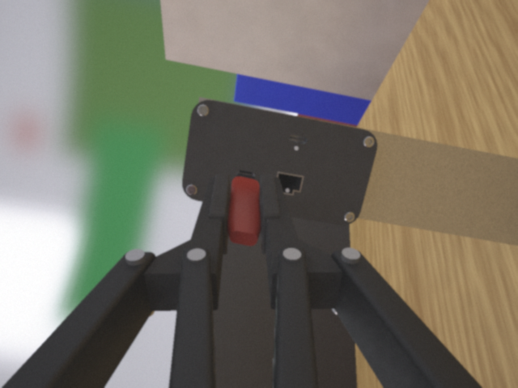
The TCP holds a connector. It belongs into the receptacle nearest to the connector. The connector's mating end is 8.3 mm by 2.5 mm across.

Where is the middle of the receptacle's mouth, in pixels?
(245, 174)
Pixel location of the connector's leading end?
(245, 177)
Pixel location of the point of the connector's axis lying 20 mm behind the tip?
(245, 198)
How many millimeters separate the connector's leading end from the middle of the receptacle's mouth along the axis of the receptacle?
Can't tell exactly from nearly end-on: roughly 11 to 29 mm. A side view would settle it.
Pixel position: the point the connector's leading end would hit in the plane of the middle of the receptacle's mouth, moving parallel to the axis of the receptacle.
(245, 170)
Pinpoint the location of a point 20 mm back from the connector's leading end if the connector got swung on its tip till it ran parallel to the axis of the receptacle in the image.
(245, 186)
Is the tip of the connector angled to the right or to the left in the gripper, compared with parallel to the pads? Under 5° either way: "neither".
neither
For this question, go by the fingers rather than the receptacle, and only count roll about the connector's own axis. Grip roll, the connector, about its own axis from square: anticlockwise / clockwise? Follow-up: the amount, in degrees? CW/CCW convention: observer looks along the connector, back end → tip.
clockwise, 12.6°
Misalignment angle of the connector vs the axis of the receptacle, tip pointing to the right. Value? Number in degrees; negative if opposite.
0.7
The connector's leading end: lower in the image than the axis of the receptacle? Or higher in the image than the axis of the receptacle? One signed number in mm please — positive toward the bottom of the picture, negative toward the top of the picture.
-2.2
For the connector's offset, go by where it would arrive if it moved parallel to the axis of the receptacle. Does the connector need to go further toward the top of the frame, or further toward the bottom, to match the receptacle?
Further toward the bottom
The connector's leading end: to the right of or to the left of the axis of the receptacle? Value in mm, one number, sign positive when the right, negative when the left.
0.2
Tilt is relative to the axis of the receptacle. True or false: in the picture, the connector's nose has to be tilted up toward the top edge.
False
